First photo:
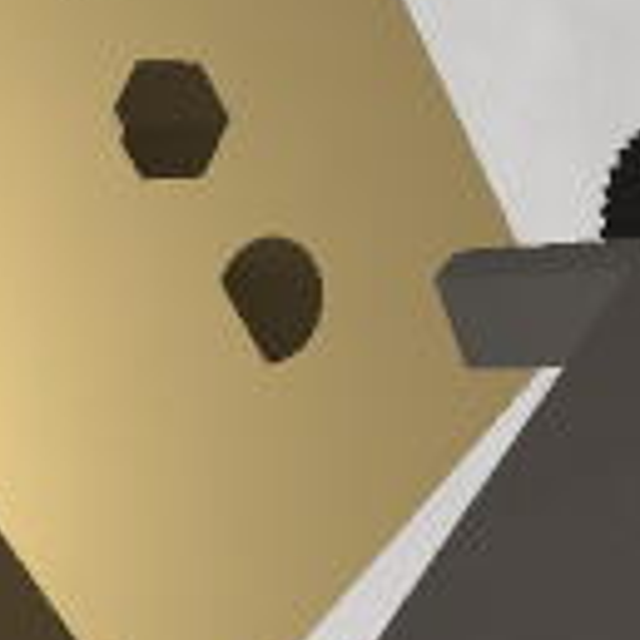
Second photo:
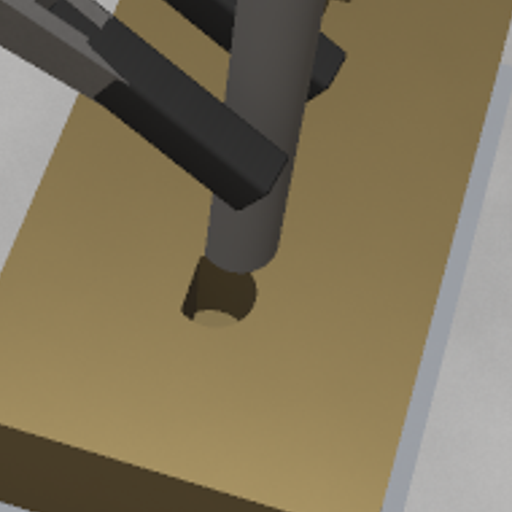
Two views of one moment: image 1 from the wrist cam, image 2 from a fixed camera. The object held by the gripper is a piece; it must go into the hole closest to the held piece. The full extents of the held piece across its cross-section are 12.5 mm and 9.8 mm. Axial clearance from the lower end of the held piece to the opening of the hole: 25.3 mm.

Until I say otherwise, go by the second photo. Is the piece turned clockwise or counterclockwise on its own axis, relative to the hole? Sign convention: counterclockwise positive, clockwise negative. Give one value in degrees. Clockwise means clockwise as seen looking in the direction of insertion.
-9.1

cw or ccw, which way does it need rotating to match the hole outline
ccw

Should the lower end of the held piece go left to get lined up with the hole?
Yes

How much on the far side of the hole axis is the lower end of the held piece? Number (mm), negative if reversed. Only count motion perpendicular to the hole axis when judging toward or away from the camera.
-4.9

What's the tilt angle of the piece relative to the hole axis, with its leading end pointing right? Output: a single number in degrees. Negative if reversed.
-1.7

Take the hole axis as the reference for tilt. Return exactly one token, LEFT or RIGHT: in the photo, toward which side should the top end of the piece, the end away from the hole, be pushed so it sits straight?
LEFT
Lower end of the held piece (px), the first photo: (471, 308)
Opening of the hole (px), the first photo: (271, 299)
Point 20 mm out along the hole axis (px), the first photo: (396, 300)
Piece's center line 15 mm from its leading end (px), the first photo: (581, 304)
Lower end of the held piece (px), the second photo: (239, 238)
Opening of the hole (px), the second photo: (215, 290)
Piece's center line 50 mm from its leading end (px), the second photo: (270, 38)
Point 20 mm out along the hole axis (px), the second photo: (220, 228)
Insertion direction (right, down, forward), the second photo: [-0.02, 0.57, 0.82]
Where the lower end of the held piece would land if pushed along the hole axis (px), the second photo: (231, 317)
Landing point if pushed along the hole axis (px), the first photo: (312, 306)

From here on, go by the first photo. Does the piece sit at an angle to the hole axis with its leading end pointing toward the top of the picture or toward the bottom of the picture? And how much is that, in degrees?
Down, 2.0°
